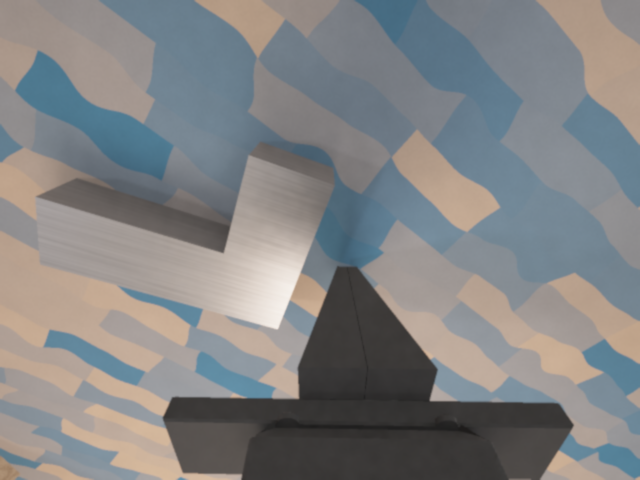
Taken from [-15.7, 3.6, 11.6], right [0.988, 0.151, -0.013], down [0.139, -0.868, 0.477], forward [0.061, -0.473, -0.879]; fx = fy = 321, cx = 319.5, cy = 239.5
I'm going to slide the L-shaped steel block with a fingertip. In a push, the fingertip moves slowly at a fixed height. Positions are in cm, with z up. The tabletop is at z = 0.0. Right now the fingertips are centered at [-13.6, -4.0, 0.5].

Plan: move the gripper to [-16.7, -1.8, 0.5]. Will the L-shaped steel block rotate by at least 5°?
Yes.

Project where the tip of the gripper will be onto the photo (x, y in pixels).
[275, 220]

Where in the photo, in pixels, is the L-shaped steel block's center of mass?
[207, 243]
